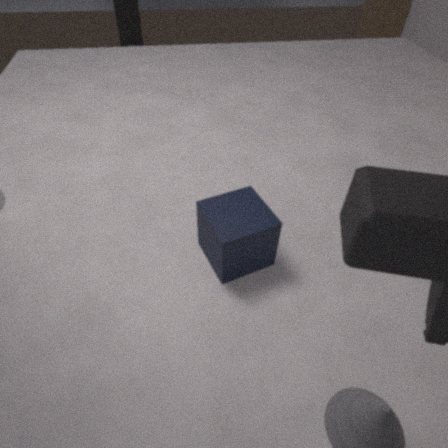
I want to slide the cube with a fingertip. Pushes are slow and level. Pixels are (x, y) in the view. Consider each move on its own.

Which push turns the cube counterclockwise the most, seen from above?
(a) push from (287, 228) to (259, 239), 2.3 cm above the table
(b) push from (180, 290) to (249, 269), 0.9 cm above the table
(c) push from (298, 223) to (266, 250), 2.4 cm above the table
(b)

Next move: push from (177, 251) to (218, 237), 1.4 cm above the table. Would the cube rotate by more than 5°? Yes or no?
Yes

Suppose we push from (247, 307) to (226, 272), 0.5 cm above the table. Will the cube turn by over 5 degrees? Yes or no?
Yes

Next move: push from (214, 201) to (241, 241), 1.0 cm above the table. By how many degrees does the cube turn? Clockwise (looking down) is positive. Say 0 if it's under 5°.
36
